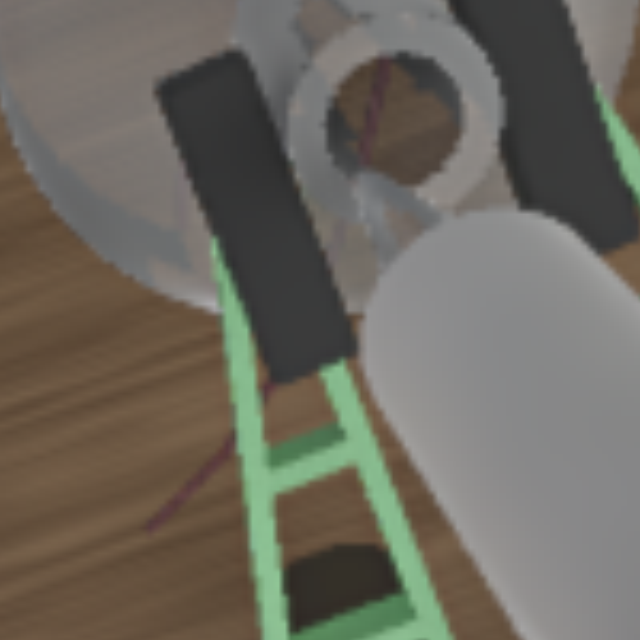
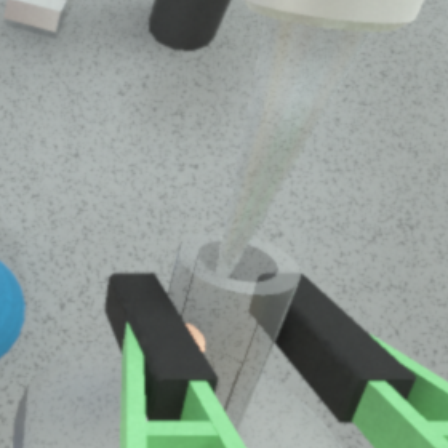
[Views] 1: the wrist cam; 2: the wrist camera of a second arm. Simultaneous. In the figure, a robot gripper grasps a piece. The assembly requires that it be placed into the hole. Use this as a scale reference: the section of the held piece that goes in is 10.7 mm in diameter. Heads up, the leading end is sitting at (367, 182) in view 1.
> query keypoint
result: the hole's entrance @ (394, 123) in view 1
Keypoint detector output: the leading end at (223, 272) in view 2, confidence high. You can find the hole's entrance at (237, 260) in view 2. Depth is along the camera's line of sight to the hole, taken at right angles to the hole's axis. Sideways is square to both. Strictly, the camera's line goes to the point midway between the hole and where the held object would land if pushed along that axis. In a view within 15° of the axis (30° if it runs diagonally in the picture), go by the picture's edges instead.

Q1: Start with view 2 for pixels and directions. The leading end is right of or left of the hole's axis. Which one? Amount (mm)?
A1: left, 1.3 mm
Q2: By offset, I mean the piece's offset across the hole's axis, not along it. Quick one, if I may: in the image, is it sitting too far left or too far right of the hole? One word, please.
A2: left
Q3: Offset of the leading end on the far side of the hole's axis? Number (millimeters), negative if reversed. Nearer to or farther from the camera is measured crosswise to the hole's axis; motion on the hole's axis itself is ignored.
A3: -4.9
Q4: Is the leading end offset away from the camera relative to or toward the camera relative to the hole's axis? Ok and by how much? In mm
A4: toward, 4.9 mm
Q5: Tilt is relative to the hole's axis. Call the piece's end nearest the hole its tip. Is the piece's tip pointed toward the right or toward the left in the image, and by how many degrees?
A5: Toward the left, 3°
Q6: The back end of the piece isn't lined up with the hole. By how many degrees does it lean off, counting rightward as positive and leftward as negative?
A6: +3°
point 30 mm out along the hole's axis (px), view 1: (475, 237)
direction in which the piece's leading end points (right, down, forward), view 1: [-0.07, -0.47, 0.88]
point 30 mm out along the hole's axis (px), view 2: (304, 51)
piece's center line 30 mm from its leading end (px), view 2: (303, 58)
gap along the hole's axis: 0.2 mm
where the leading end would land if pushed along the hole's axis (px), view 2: (222, 273)
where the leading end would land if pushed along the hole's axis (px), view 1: (366, 181)
